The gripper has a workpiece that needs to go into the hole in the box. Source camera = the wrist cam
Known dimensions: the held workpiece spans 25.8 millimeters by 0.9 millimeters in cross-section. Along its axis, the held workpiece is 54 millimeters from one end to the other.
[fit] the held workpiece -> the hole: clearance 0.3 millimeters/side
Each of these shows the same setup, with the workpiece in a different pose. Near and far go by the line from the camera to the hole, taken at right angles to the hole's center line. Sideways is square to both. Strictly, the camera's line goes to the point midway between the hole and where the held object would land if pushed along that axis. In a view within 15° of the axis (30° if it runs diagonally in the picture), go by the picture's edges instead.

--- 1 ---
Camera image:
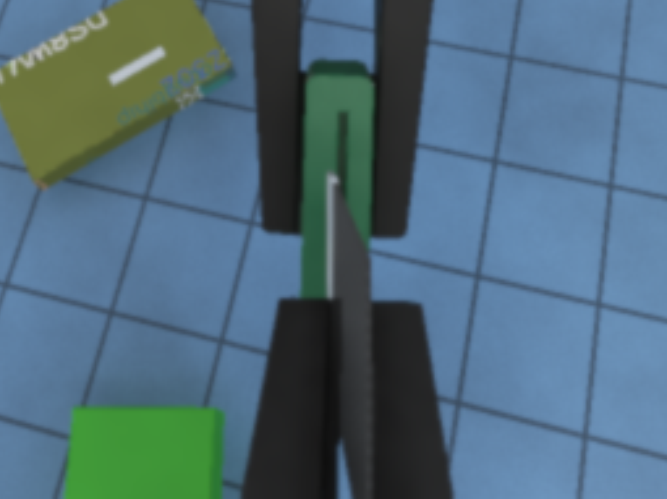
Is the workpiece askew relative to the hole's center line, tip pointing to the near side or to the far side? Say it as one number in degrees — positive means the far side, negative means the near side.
+6

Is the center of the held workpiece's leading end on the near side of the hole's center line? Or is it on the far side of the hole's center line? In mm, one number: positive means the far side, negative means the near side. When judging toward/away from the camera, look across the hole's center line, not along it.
+1.8

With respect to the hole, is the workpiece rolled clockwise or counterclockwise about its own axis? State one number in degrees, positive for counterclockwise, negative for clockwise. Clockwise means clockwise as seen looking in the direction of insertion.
+2

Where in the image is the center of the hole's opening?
x=341, y=195

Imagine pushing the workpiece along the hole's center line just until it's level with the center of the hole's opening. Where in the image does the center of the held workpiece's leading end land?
x=328, y=206

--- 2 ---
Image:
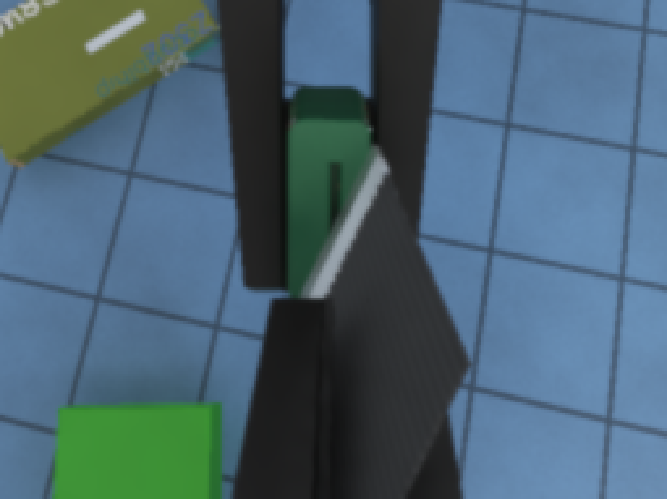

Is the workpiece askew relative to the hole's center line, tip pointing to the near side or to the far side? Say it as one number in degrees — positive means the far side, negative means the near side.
0

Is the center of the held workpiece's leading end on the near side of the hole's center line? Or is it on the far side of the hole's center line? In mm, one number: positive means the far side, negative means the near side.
-4.0

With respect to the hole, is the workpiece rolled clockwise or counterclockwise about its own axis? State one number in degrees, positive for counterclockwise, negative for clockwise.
-25

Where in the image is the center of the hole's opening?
x=334, y=259

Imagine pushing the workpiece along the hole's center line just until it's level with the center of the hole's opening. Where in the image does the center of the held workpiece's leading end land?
x=334, y=230

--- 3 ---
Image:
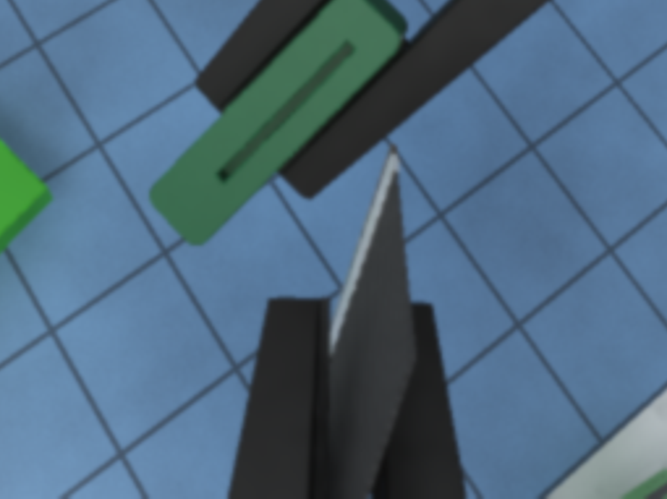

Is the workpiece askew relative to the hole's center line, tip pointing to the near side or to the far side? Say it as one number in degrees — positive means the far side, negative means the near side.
-2

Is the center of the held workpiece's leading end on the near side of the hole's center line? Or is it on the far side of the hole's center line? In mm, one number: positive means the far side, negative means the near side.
+7.4

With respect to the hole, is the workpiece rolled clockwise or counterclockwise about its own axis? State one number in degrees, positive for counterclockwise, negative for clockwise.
+26

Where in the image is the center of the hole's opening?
x=285, y=113

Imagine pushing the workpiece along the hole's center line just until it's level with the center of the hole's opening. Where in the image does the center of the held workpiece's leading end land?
x=365, y=227

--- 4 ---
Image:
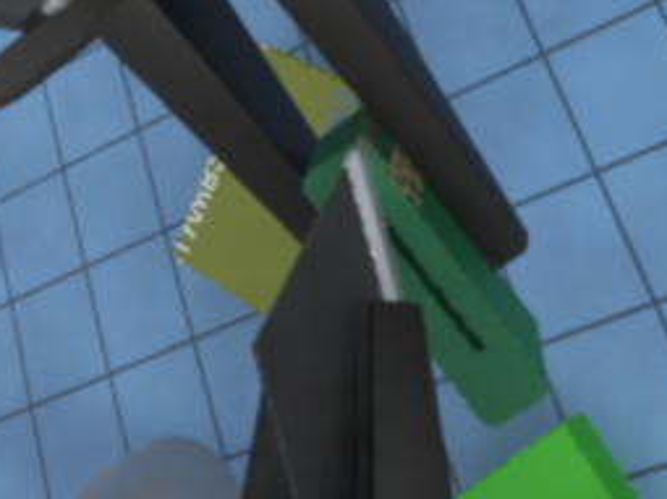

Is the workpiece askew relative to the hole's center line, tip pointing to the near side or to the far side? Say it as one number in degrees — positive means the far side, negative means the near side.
-1

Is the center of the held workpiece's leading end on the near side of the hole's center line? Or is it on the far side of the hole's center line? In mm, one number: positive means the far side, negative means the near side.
-5.1

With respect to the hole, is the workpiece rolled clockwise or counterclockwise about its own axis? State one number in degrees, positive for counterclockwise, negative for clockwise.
-22

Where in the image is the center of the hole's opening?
x=419, y=271

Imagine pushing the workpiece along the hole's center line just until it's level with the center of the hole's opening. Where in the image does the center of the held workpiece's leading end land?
x=385, y=229

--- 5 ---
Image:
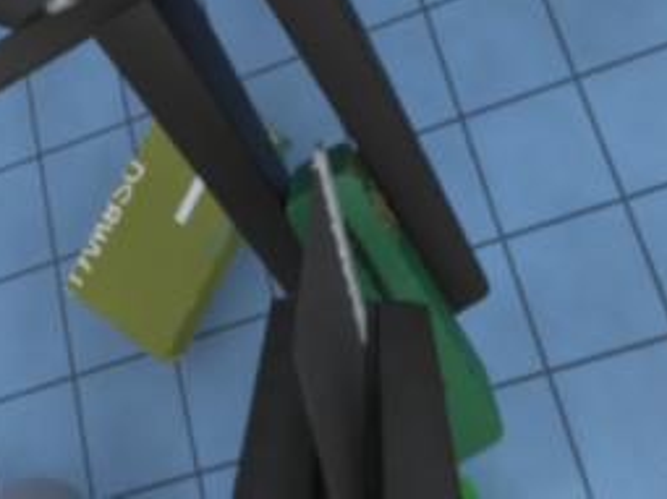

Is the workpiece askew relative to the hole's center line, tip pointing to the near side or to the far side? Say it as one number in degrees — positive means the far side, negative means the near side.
-3

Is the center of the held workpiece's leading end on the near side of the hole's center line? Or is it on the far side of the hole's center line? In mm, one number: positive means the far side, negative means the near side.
-11.5

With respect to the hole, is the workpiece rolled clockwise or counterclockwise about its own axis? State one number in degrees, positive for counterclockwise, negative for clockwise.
-17

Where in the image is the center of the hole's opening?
x=392, y=307

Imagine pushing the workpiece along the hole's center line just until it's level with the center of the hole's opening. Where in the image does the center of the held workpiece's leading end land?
x=342, y=225

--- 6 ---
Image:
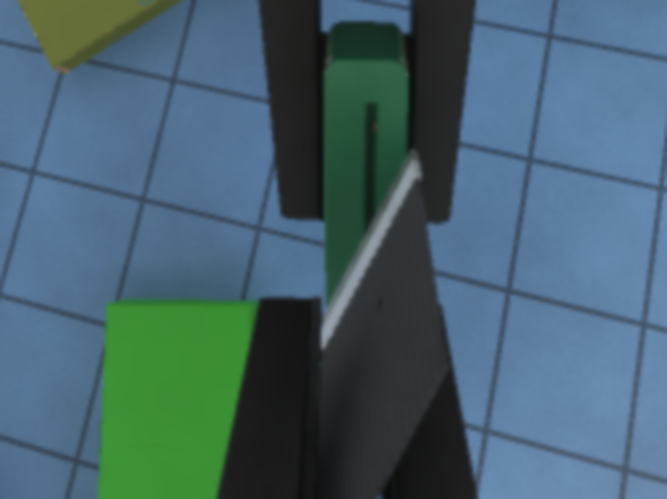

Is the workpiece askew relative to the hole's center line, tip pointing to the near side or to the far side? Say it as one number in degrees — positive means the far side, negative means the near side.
+6

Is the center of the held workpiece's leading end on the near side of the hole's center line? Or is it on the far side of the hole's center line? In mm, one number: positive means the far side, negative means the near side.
+4.3

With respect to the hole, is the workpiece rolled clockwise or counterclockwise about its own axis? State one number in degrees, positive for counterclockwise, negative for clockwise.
-27

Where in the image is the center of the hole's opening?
x=370, y=196

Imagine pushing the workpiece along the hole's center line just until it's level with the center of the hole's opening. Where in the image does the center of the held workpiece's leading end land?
x=369, y=226

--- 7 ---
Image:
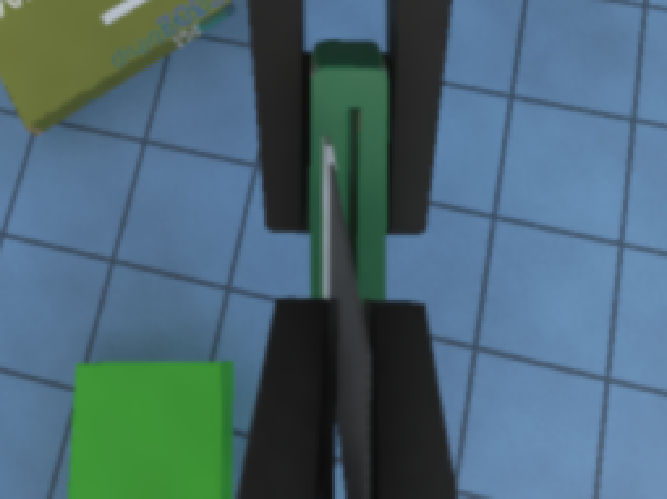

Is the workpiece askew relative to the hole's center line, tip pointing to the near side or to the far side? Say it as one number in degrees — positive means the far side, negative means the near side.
-1

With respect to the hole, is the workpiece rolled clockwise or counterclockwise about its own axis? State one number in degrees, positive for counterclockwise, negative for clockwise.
0

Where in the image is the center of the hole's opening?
x=353, y=199

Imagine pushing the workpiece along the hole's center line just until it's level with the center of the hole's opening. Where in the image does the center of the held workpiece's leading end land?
x=325, y=200

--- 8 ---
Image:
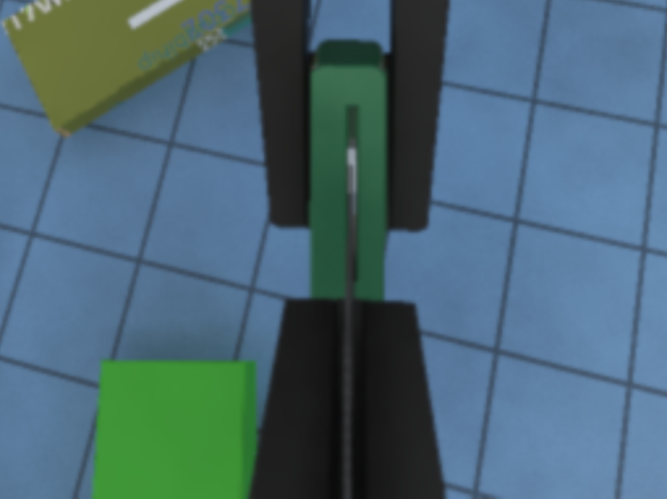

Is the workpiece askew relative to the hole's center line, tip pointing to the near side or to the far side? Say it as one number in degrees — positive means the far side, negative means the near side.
0

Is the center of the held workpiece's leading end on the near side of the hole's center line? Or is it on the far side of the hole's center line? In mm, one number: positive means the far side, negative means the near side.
0.0

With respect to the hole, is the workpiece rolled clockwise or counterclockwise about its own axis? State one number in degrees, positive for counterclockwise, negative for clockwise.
0

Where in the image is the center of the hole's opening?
x=352, y=194

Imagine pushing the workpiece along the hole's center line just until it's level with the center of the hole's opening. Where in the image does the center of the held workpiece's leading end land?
x=352, y=194
